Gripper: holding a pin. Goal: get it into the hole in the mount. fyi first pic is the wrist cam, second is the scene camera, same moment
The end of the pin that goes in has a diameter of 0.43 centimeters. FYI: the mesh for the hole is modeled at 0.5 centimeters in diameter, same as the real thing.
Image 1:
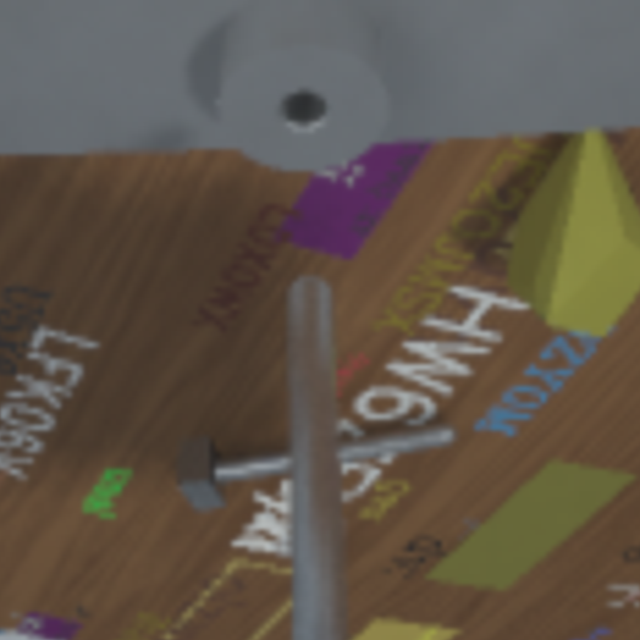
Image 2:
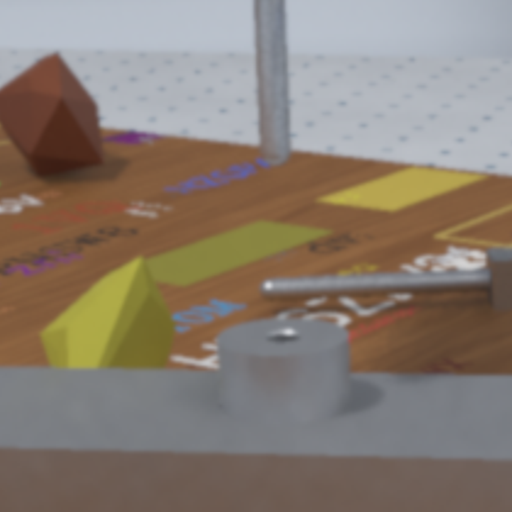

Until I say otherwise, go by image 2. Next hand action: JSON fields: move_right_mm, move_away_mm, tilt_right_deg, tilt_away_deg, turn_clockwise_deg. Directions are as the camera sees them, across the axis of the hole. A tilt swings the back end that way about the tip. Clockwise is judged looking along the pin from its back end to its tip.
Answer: {"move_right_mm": -0.1, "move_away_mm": -0.2, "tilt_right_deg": 0, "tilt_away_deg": 0, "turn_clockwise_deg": 0}
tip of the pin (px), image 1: [309, 282]
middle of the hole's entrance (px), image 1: [304, 111]
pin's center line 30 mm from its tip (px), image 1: [318, 559]
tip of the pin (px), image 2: [276, 165]
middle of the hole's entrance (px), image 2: [282, 336]
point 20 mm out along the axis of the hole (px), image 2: [277, 198]
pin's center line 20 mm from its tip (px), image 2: [270, 20]
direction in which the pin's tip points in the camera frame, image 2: [0.02, 0.95, 0.30]
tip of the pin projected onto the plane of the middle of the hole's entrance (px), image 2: [283, 335]
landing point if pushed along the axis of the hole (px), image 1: [304, 112]
